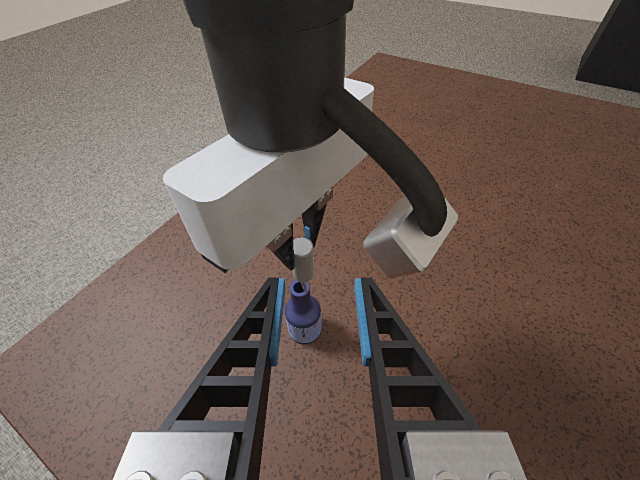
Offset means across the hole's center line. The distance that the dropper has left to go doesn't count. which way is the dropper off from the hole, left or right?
right
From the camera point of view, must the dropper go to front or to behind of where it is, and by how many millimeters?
To behind, 4.7 mm
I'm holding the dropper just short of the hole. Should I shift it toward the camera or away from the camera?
I should shift it away from the camera.
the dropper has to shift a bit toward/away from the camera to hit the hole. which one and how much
away, 4.7 mm
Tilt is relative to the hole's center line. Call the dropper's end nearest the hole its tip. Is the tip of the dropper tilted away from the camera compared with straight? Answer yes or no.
yes
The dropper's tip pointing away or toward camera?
away
